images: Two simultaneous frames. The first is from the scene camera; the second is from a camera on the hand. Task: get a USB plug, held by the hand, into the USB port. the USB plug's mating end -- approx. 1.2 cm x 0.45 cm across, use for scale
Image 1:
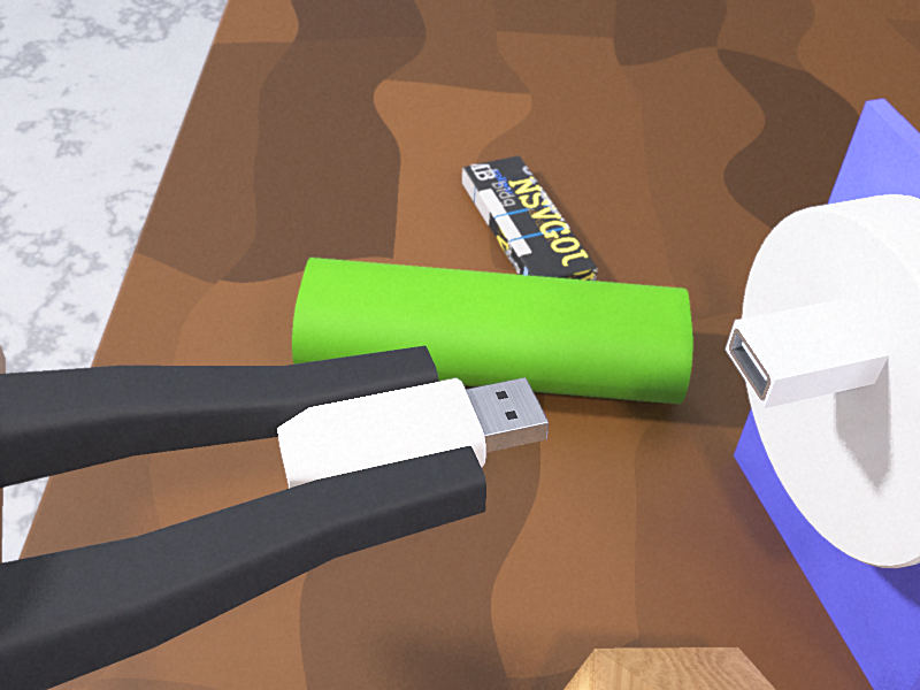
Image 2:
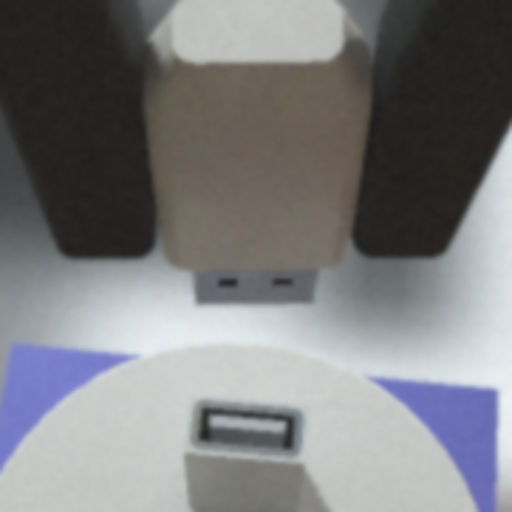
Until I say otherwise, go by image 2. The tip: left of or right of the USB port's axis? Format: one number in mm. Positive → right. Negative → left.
0.2
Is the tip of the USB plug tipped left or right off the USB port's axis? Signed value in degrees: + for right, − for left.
1
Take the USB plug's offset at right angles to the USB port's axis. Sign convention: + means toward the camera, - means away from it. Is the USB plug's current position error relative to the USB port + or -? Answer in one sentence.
The error is -.
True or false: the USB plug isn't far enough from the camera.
False
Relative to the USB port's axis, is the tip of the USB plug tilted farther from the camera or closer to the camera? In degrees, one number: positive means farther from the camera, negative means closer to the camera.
0
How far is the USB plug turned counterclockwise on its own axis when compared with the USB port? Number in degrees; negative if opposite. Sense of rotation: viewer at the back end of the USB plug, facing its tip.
6
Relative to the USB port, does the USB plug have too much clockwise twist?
No.
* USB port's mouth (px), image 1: [749, 364]
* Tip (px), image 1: [536, 408]
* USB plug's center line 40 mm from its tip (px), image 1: [313, 454]
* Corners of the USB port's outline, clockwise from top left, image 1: [737, 332], [768, 379], [762, 396], [731, 349]
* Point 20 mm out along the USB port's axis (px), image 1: [651, 385]
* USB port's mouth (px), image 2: [247, 428]
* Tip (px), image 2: [255, 285]
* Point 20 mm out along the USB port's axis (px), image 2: [249, 372]
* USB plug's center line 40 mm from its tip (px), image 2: [257, 65]
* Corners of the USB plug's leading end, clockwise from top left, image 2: [195, 266], [313, 264], [315, 305], [195, 306]
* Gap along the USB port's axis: 42.4 mm
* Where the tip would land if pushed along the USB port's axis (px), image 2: [249, 423]
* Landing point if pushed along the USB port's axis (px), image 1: [750, 362]
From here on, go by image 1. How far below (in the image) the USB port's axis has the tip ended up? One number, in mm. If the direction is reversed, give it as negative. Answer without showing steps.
-0.3
